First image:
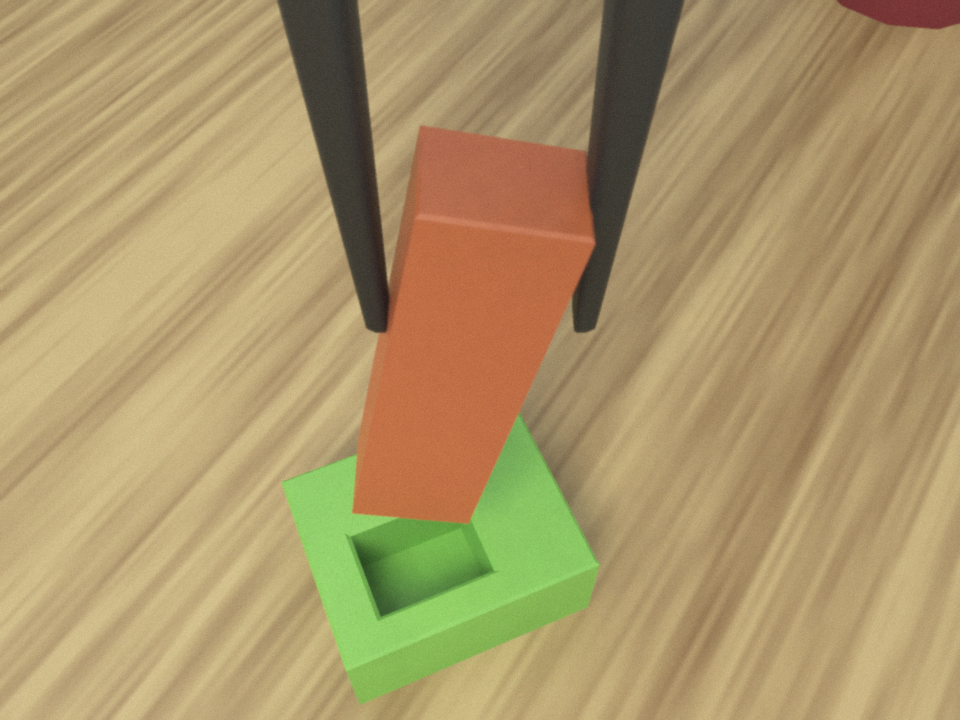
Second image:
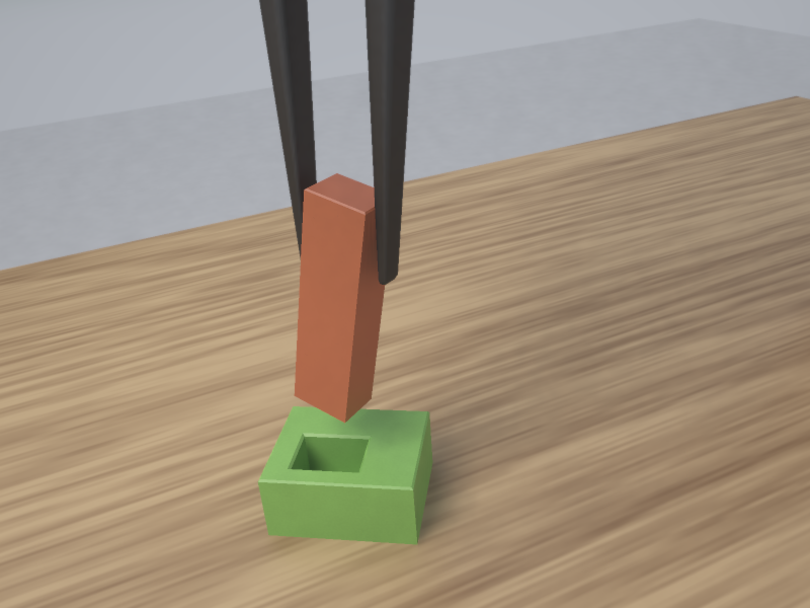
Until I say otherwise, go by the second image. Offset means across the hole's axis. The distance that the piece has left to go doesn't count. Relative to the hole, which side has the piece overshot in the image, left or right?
Right

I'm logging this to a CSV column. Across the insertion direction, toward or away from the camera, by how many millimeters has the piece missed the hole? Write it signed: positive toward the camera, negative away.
-6

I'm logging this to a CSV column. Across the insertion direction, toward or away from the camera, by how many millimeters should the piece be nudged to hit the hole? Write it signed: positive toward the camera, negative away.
6

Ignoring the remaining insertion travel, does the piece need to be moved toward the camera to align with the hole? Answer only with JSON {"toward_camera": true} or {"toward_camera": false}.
{"toward_camera": true}

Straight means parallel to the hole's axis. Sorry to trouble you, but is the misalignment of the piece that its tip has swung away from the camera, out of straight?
Yes

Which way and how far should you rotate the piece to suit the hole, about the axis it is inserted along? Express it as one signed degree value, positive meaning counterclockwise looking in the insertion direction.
+23.2°

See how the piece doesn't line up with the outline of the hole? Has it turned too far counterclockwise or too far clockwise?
clockwise

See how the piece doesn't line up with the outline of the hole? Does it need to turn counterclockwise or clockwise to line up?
counterclockwise

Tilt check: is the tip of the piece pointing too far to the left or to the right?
left

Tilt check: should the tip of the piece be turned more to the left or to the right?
right

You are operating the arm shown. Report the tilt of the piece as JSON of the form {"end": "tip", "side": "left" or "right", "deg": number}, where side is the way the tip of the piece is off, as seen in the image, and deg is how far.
{"end": "tip", "side": "left", "deg": 9.3}
